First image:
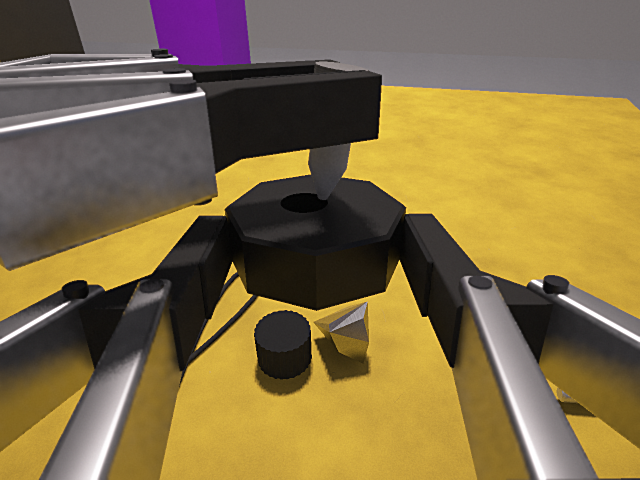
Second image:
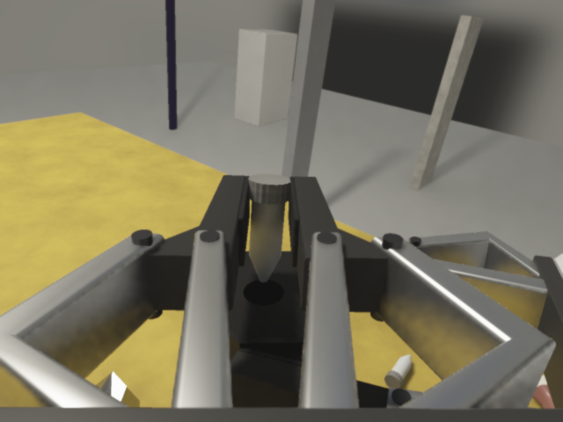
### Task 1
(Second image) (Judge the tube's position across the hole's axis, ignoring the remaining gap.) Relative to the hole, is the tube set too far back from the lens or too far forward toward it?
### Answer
Too far back from the lens, 6.0 mm.

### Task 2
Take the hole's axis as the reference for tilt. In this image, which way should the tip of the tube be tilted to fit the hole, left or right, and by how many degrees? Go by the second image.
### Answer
Right, 3 degrees

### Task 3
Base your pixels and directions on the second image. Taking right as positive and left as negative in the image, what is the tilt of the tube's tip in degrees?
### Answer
-3°

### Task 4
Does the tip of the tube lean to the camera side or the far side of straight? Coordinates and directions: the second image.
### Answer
It leans to the camera side, by 7°.

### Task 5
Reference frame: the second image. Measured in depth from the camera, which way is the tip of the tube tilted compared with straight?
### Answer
Toward the camera
